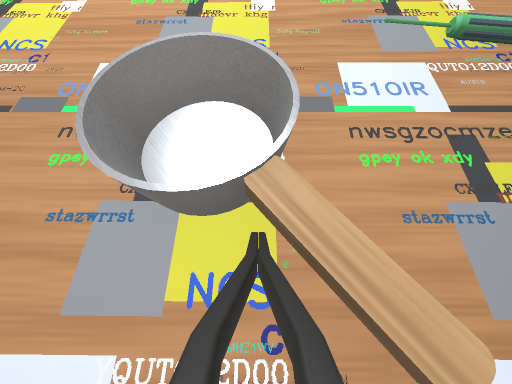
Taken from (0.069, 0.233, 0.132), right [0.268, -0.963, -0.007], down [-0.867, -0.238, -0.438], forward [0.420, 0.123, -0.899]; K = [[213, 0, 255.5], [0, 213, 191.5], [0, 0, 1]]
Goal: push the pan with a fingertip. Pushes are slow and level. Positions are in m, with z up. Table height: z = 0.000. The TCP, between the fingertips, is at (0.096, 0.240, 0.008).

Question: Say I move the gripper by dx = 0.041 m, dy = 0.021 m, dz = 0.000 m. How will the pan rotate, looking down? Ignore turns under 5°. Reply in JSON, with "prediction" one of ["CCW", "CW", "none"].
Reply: {"prediction": "CCW"}

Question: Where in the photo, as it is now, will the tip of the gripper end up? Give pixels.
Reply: (244, 174)

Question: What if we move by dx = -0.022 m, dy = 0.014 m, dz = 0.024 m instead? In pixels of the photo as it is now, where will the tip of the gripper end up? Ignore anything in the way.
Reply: (213, 269)
